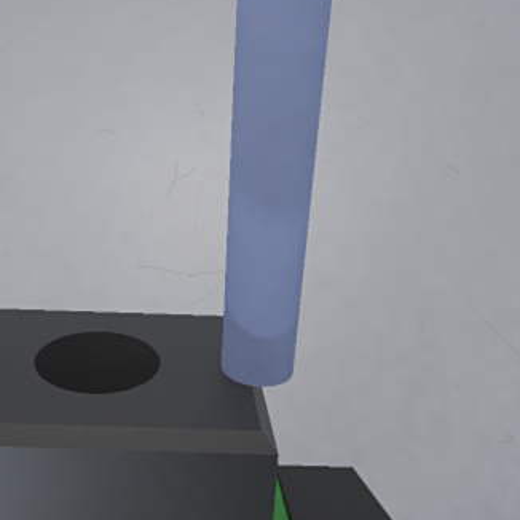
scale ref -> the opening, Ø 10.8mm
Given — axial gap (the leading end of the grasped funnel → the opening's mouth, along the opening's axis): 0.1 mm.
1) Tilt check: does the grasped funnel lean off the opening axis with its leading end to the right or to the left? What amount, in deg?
0.0°

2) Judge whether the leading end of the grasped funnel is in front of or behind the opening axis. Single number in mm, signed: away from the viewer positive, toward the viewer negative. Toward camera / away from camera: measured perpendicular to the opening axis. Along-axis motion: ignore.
0
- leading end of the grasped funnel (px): x=257, y=368
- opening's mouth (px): x=97, y=360
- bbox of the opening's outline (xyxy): [34, 331, 160, 393]
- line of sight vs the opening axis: 61.5°
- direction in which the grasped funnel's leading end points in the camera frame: [-0.04, 0.97, 0.23]
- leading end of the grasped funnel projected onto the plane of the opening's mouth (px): x=256, y=369
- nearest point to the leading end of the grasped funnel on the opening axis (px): x=97, y=358
